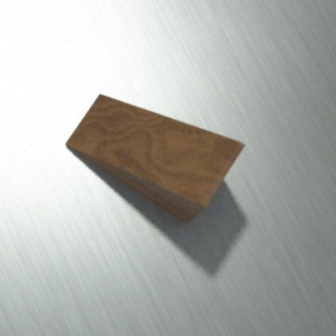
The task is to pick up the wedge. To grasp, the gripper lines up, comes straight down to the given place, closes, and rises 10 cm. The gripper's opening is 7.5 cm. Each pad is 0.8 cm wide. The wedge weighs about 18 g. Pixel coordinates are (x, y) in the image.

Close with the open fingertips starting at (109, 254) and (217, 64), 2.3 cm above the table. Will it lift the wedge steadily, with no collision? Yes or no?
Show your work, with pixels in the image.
Way in: clear.
The fingers overlap it by 1.2 cm from their tips.
Width at the pads: 2.3 cm
Once gripped, the pads press on it head-on.
Weight: about 18 g
Center of mass: (163, 161), 0.0 cm horizontally from the middle of where it's gripped
The pads can hold that.
Answer: Yes
